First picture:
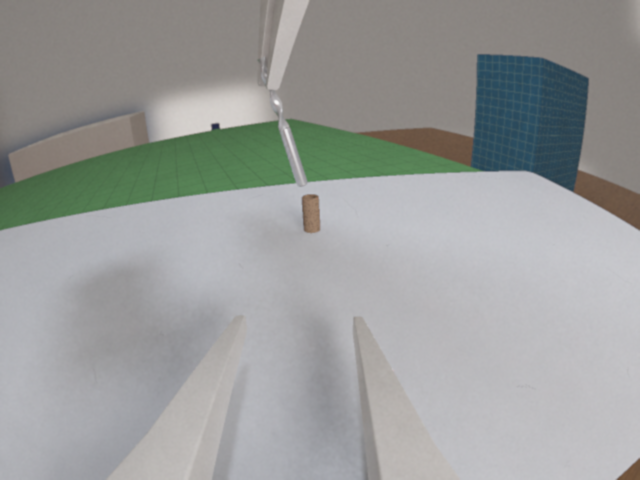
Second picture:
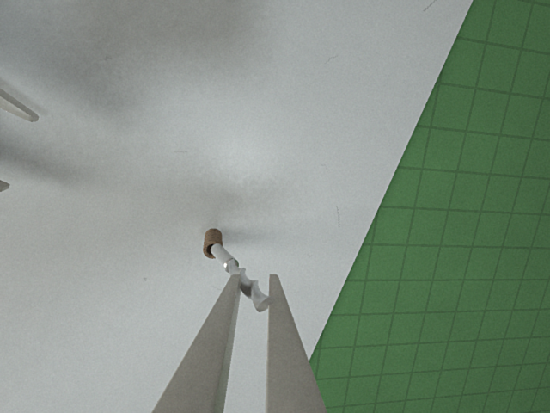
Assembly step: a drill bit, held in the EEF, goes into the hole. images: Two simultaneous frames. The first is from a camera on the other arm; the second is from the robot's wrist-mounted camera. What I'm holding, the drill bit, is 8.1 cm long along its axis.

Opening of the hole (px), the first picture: (310, 196)
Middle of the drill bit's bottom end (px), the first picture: (302, 185)
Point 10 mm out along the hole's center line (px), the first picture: (309, 181)
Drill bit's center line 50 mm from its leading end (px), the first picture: (277, 106)
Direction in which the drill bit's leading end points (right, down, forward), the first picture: [0.29, 0.88, 0.38]
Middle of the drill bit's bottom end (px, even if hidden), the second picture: (216, 249)
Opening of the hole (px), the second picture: (212, 250)
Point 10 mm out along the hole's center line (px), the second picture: (212, 257)
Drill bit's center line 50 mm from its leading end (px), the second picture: (239, 274)
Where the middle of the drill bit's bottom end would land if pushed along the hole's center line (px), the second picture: (216, 244)
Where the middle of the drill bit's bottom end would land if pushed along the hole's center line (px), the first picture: (303, 196)

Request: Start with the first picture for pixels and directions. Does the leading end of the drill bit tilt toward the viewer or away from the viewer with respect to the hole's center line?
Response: Toward

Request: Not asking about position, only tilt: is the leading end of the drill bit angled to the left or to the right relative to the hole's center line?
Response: Right

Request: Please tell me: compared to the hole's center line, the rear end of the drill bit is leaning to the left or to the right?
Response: Left

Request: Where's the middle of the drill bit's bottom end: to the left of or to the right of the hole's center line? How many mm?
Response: Left, 4.0 mm

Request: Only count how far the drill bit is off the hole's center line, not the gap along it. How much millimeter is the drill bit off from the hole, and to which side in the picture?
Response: 4.0 mm to the left

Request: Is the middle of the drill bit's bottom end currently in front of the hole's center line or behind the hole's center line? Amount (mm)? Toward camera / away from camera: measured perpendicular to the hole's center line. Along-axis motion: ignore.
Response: Behind, 0.7 mm

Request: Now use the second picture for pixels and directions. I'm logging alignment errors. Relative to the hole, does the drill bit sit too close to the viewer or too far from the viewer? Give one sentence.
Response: It sits too close to the viewer.
